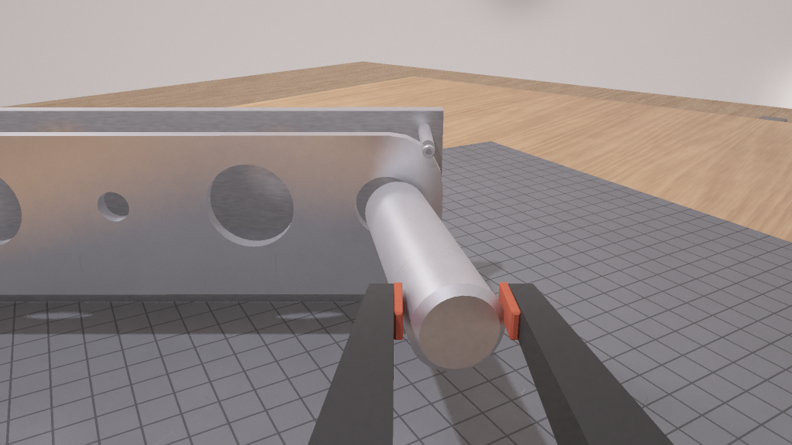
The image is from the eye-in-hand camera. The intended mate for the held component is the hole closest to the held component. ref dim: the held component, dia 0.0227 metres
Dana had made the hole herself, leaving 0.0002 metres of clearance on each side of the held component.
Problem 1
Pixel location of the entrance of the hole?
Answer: (386,206)
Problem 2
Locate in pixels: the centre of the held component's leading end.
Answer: (395,210)
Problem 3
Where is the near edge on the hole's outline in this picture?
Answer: (386,176)
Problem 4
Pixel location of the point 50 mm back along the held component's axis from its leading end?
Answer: (424,264)
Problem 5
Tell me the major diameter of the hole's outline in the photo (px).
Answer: 62 px
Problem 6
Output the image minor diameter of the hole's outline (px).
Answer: 58 px
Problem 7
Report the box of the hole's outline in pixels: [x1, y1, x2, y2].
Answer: [355, 177, 417, 235]
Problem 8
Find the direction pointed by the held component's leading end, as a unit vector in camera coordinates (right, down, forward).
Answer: [-0.16, -0.33, 0.93]
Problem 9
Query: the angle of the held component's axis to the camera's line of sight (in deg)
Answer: 21°
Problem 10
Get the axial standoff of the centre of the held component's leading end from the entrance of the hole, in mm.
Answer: 1.7 mm
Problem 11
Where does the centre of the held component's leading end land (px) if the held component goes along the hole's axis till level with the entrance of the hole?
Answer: (395,208)
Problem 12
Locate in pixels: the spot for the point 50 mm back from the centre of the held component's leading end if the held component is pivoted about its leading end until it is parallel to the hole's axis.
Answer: (395,272)
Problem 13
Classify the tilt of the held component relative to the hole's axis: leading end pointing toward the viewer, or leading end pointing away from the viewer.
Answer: Away
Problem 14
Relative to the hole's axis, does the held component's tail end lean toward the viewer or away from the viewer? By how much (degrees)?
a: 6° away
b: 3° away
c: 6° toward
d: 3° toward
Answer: d
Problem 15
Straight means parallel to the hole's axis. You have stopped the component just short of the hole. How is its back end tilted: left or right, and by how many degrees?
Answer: Right, 9°
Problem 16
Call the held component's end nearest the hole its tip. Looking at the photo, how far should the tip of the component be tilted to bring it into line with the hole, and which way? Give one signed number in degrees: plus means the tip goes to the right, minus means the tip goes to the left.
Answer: 9°
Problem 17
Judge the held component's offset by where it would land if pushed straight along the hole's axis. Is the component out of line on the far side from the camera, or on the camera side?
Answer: On the far side from the camera, 0.7 mm.
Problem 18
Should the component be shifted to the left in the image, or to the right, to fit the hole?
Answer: It should be shifted to the left.
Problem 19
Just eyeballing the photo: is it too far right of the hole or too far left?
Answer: It's too far right.
